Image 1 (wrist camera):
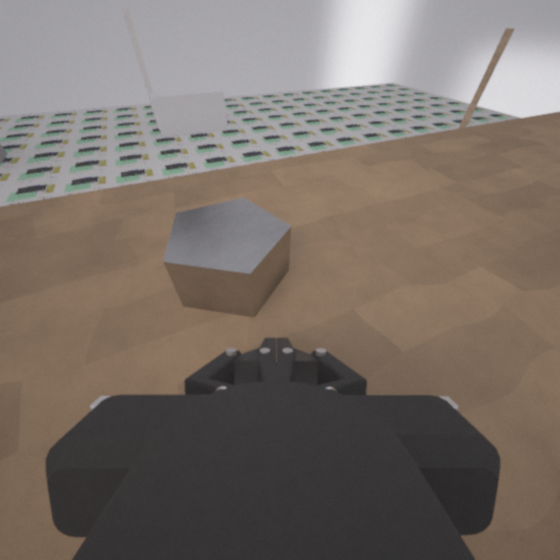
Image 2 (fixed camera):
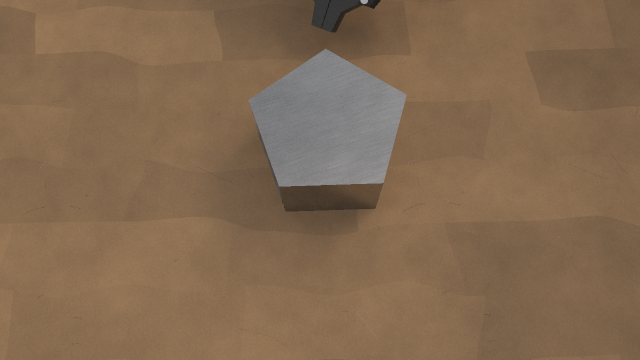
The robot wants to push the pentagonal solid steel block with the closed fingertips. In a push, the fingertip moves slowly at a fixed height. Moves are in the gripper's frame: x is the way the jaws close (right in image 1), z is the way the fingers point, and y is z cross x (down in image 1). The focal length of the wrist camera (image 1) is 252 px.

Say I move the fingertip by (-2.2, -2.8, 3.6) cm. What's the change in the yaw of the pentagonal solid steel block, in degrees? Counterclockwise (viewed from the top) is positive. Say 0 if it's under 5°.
0
